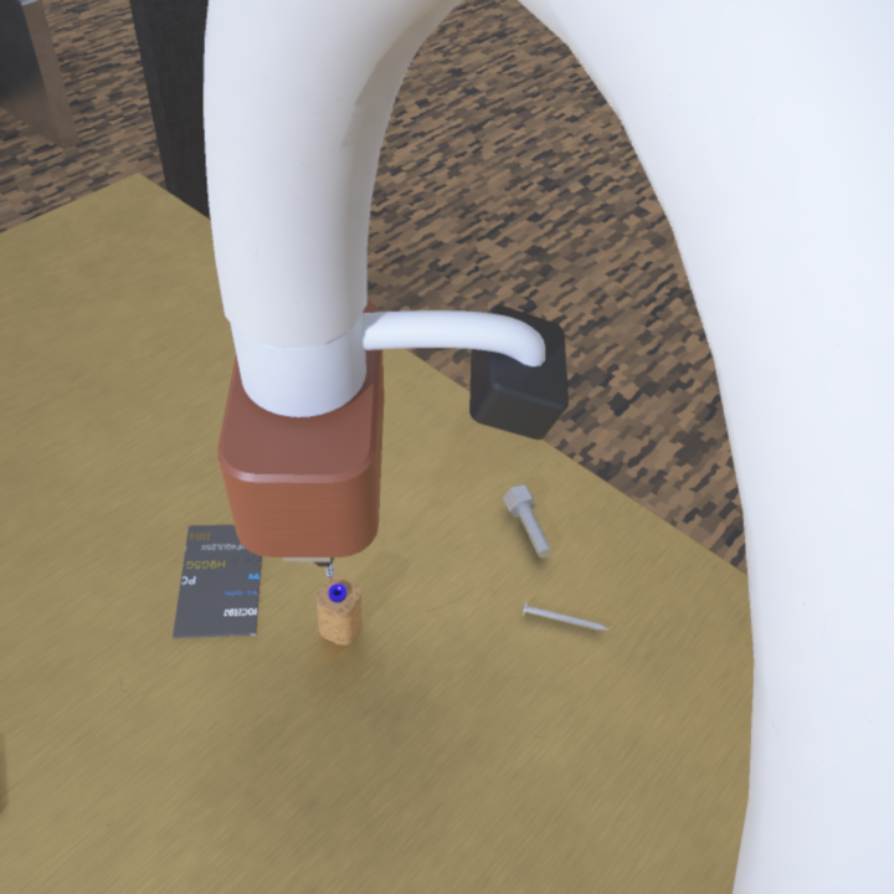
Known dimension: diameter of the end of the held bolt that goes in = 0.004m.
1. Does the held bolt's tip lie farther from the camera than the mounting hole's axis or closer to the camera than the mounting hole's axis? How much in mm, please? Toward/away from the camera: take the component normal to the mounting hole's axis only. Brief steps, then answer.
Lower end at (330, 574), mounting hole at (337, 591)
Gap along the axis ≈ 11.0 mm
Pushed straight in, it lands at (331, 585)
Its miss has a component of 6.2 px farther from the camera
Scale that way ≈ 1.58 px/mm
Offset = 6.2 / 1.58 = 3.9 mm
=> farther, 3.9 mm
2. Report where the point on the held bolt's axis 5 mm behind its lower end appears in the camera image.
(329, 569)
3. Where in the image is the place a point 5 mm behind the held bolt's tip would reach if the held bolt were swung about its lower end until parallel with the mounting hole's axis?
(329, 568)
